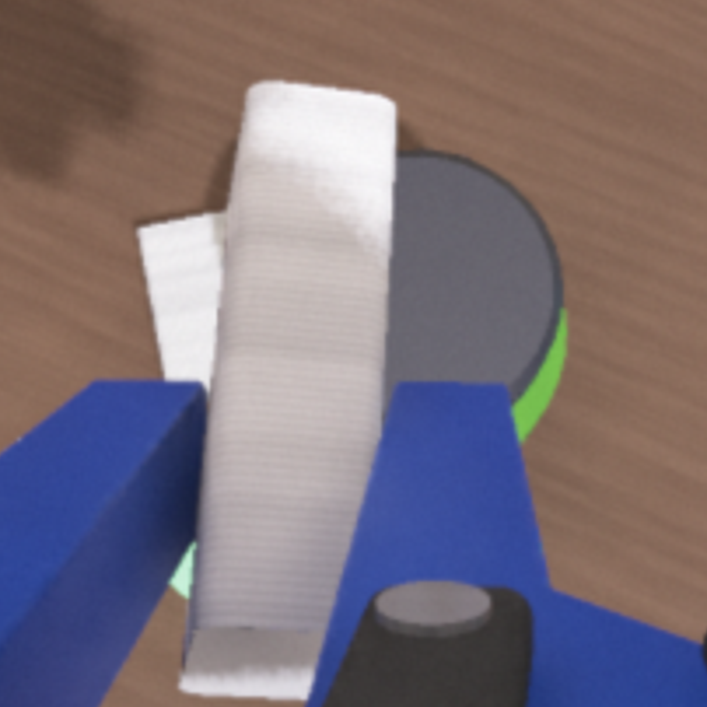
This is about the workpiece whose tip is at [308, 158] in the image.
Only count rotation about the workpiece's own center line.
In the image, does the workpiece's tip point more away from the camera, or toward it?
Away

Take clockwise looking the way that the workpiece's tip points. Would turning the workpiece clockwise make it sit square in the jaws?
No

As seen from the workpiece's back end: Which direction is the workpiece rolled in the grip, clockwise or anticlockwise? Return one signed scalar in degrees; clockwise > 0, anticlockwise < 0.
13

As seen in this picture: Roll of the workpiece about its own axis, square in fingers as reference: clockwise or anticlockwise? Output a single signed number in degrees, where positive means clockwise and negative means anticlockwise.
13
